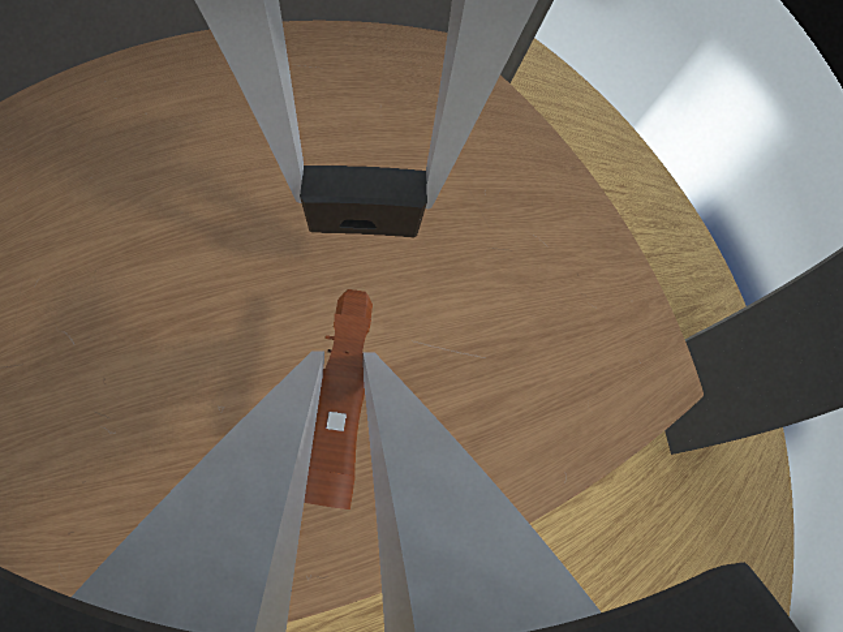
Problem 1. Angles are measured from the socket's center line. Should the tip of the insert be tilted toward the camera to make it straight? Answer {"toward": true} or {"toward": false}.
{"toward": true}
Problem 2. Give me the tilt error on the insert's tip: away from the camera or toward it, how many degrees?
Away from the camera, 12.0°
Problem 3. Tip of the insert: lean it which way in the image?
Left
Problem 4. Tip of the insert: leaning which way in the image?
Right
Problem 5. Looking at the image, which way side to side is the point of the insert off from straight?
Right
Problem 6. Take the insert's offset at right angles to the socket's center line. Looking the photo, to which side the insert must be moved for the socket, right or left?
Left
